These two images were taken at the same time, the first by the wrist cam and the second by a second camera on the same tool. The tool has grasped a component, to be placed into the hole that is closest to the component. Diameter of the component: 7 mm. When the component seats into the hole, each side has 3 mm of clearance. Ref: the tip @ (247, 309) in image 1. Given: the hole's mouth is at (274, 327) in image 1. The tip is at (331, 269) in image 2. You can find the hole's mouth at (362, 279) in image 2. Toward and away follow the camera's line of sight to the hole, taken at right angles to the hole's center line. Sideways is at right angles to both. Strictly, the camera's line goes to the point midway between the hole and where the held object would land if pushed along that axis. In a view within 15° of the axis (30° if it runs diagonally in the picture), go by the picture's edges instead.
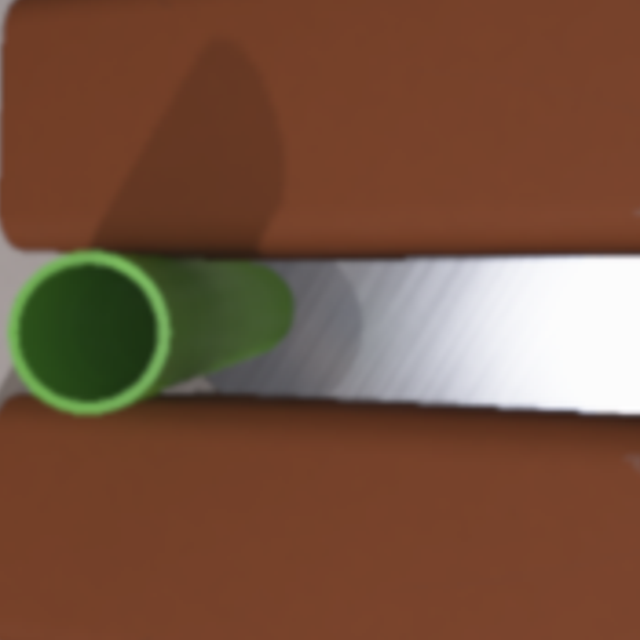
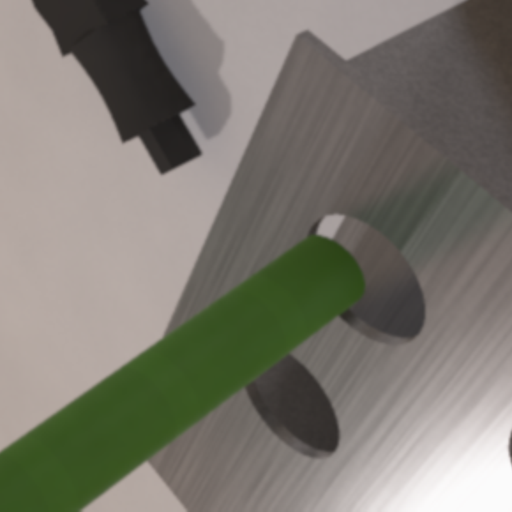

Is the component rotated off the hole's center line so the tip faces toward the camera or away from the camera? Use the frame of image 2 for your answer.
away

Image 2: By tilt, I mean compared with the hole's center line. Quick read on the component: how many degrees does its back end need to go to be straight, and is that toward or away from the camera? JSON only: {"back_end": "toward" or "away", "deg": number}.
{"back_end": "away", "deg": 2.0}

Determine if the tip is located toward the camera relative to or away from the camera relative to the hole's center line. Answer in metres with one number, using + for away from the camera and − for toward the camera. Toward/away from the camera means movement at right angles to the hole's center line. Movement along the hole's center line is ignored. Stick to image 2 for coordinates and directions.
0.0004

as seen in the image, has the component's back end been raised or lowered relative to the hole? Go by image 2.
it's been lowered.

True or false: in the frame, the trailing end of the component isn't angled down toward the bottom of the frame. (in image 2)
False
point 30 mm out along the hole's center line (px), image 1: (206, 325)
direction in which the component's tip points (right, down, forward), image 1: [0.30, -0.06, 0.95]
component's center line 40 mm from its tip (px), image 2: (13, 499)
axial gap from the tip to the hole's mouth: 0.0020 m
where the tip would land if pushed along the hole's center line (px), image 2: (345, 260)
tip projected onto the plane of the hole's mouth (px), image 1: (251, 309)

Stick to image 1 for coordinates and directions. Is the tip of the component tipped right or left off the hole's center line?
left

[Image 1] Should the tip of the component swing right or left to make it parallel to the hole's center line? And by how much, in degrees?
right, 3.9°
